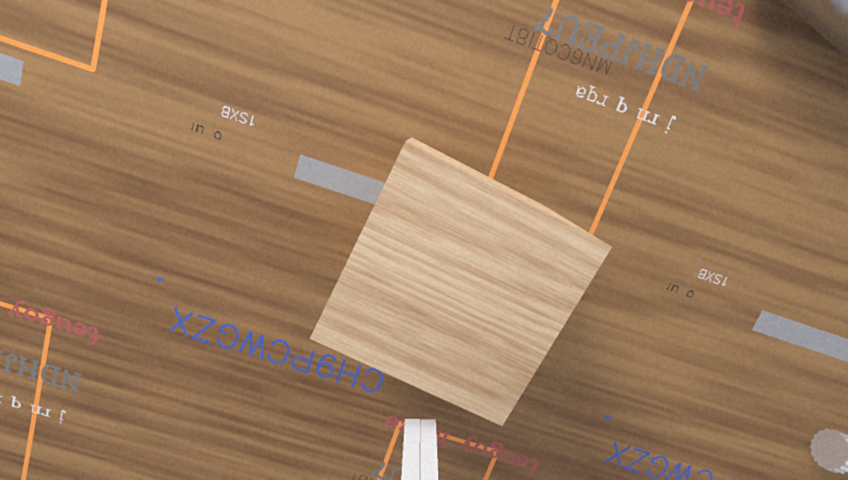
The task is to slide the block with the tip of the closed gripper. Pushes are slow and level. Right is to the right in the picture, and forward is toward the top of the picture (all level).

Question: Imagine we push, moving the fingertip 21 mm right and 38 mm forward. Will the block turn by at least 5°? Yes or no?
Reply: Yes

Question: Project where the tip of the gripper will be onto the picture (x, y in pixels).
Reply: (503, 317)

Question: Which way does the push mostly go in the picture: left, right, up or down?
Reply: up

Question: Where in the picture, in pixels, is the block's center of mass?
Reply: (450, 260)

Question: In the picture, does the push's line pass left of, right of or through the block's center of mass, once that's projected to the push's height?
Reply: Right of it

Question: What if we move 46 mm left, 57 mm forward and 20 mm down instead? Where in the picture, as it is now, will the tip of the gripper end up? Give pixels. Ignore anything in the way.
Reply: (254, 226)

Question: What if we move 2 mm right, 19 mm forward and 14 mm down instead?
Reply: (428, 361)
